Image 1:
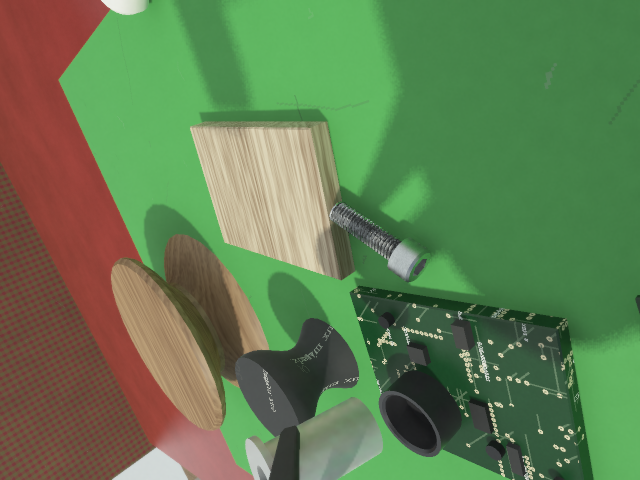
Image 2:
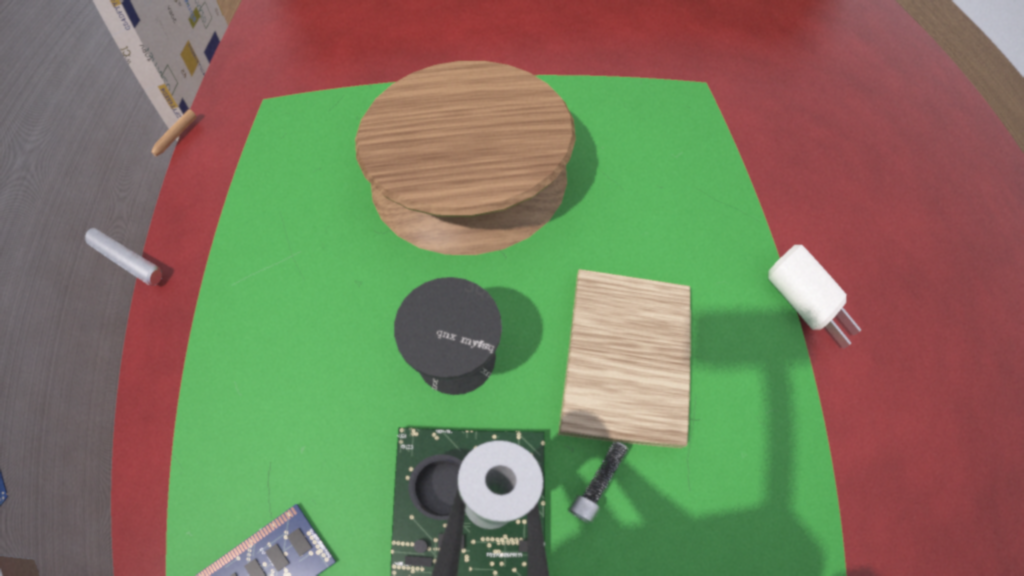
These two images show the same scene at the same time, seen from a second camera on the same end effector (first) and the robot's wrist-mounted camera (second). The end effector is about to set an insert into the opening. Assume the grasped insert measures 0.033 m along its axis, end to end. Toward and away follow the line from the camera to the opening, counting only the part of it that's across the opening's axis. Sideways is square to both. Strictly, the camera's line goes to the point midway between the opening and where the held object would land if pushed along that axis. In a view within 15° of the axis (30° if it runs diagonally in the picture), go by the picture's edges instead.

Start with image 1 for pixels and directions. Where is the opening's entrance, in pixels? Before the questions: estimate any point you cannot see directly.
(408, 423)
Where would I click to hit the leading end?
(364, 425)
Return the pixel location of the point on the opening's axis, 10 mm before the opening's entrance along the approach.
(390, 442)
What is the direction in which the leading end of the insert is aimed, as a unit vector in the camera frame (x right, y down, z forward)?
[0.84, -0.28, 0.45]
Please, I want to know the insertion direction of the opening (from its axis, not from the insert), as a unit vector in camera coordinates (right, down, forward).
[0.71, -0.41, 0.57]
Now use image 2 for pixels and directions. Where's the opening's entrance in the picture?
(441, 487)
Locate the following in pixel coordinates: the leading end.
(490, 504)
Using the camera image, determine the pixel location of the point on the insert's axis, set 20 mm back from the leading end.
(495, 491)
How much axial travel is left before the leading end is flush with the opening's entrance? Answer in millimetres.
22.7 mm
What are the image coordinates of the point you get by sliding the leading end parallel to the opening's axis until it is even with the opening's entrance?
(491, 505)
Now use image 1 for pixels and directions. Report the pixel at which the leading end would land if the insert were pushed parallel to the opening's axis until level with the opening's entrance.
(410, 381)
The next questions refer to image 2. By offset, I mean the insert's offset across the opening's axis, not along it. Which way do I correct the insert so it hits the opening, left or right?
left
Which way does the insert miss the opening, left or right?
right
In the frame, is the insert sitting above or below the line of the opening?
Below
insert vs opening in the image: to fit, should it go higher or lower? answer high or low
high
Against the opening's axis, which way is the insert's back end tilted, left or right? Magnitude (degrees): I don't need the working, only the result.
6.8° right
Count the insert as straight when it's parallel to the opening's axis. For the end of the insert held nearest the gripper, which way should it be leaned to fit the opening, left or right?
left
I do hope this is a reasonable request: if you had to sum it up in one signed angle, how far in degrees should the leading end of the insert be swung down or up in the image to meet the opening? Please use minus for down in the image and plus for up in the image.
+10.5°
